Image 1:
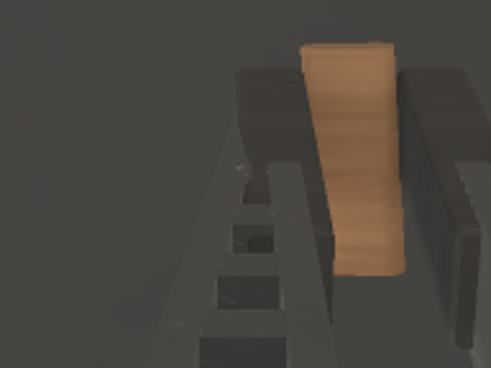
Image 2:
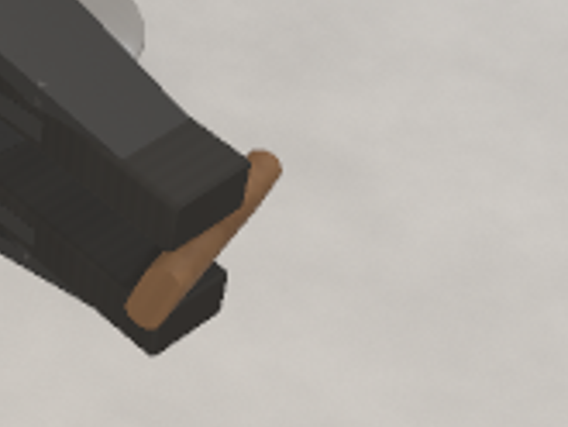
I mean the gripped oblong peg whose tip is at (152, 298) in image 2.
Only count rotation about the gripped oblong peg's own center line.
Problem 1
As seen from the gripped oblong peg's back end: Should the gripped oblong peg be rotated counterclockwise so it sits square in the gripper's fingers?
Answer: no

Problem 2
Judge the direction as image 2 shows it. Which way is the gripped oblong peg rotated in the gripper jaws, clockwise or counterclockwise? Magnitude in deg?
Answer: 16° clockwise
